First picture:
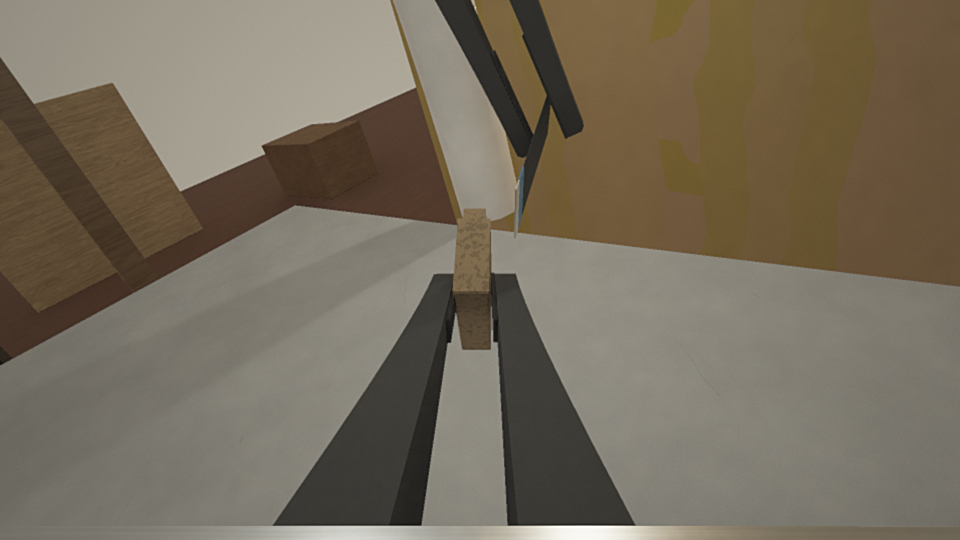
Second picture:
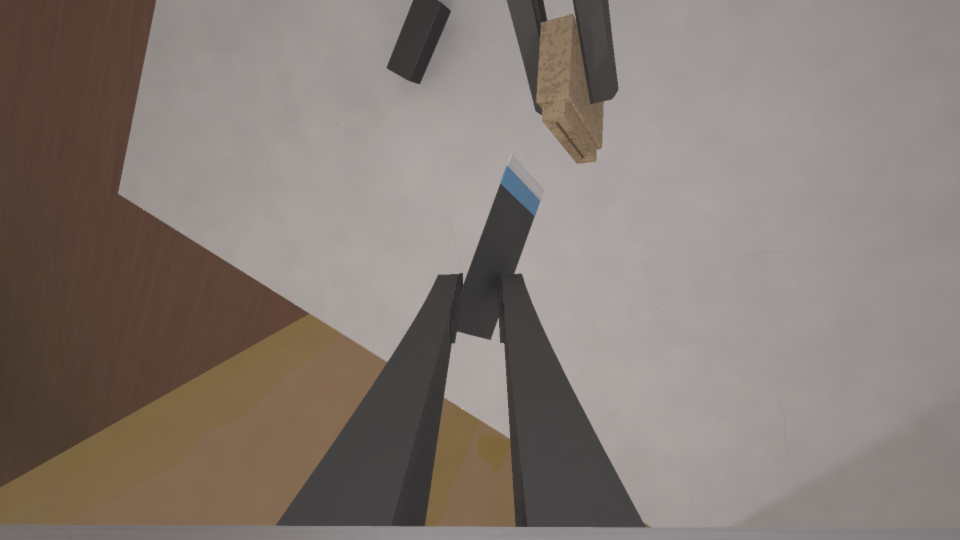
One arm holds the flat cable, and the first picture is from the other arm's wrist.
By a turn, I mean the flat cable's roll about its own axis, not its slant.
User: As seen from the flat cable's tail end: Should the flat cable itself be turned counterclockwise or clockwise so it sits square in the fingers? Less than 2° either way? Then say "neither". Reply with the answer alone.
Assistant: clockwise
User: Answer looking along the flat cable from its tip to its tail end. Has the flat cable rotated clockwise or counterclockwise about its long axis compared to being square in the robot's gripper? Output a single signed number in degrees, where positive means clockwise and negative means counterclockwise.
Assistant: +27.6
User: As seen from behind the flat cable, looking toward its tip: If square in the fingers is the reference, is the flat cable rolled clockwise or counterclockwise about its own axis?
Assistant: counterclockwise
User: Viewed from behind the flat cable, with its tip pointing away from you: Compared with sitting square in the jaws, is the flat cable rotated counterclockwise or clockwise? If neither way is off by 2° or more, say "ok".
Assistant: counterclockwise
